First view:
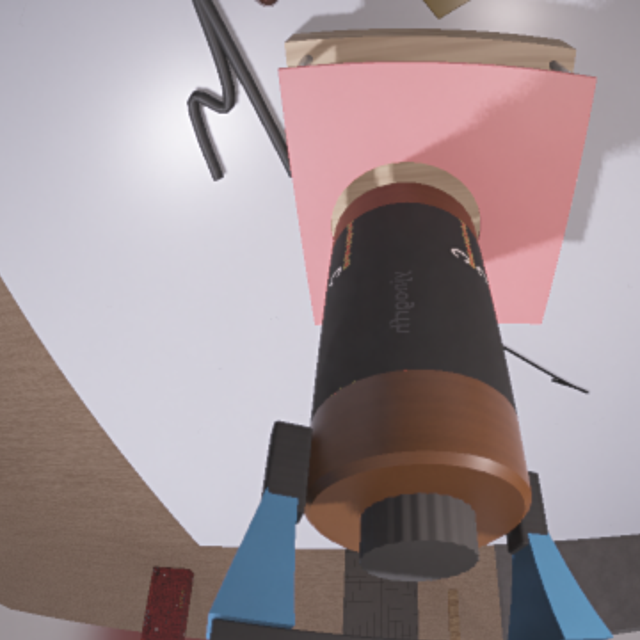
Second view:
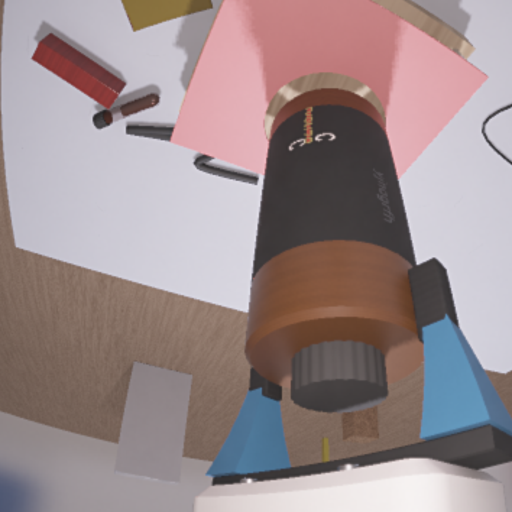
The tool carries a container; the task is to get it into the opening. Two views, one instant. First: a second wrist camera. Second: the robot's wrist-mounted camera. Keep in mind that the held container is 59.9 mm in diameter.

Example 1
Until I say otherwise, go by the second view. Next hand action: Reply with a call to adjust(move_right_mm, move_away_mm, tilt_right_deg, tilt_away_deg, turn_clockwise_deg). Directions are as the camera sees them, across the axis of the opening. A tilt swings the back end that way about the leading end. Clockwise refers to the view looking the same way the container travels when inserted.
adjust(-1.3, -1.7, 0, 0, 0)
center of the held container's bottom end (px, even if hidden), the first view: (404, 242)
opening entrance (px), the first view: (406, 229)
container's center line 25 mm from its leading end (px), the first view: (406, 277)
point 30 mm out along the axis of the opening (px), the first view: (408, 269)
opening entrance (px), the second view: (325, 126)
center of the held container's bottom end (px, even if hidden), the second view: (328, 137)
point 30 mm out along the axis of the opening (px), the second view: (326, 159)
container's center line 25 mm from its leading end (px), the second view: (329, 165)
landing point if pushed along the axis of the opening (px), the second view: (327, 129)
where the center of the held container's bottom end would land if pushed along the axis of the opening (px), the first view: (404, 232)
